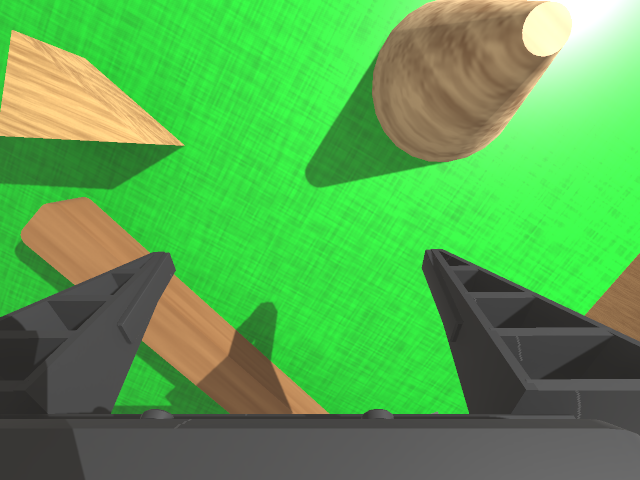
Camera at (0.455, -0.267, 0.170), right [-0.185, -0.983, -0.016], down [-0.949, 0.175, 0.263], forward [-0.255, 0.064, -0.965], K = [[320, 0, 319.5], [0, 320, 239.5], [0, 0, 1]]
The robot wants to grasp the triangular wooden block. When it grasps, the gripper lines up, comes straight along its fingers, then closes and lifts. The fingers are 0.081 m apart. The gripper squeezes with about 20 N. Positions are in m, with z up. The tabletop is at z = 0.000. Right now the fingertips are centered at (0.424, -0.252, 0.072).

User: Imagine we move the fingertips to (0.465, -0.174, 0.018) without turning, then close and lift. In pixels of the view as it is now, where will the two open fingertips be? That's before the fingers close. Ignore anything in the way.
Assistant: (41, 170) and (212, 167)

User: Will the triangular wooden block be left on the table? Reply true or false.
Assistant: true

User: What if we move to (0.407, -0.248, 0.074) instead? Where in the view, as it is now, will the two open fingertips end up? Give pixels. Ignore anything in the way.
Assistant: (175, 311) and (418, 309)

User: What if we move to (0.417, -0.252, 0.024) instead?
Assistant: (223, 241) and (394, 239)
